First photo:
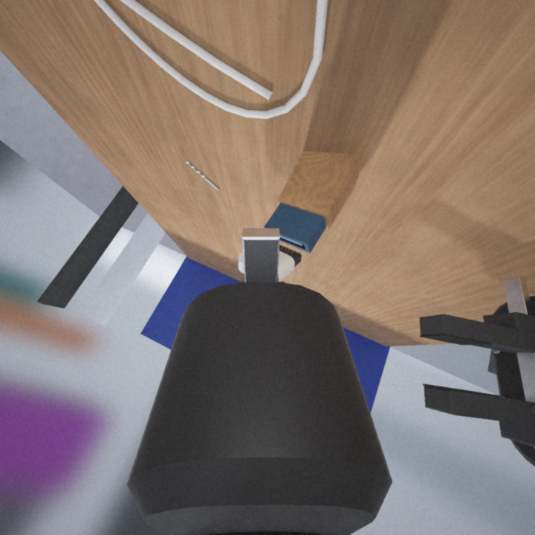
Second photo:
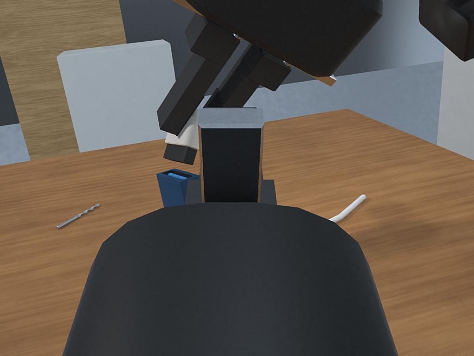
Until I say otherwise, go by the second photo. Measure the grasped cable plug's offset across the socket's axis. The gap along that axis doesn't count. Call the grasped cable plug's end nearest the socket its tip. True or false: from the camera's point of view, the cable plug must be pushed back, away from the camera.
True
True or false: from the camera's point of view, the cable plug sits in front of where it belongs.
True
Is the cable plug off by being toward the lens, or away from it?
Toward the lens, 2.1 mm.
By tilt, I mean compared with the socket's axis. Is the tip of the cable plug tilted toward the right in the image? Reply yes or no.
no
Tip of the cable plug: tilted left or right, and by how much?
Left by 29°
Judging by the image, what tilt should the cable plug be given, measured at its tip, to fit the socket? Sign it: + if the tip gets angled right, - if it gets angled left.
29°
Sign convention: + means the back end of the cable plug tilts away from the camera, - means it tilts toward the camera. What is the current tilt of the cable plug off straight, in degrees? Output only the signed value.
+14
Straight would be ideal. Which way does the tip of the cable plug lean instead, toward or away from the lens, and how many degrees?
Toward the lens, 14°
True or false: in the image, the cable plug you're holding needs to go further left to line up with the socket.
True
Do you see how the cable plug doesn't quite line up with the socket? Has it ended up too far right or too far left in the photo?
It's ended up too far right.
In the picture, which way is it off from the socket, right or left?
right
